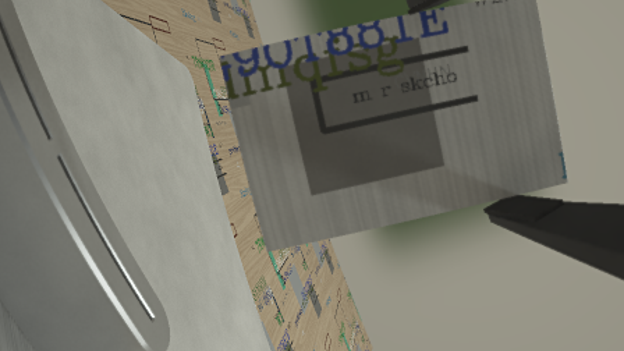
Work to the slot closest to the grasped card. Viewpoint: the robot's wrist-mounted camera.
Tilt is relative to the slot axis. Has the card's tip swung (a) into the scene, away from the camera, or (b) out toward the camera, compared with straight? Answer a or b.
b

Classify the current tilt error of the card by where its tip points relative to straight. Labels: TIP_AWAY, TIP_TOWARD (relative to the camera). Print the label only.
TIP_TOWARD

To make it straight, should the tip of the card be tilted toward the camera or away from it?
The tip should be tilted 2° away from the camera.

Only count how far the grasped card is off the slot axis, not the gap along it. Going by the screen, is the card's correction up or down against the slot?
The correction is down on the screen.

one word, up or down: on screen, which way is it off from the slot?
up

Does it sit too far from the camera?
Yes.

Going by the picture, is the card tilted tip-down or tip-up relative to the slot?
tip-up

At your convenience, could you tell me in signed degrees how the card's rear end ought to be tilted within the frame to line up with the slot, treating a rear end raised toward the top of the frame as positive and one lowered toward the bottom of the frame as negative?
+6°

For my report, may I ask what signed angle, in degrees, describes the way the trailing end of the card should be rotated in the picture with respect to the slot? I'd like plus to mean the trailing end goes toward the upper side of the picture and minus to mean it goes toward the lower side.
+6°
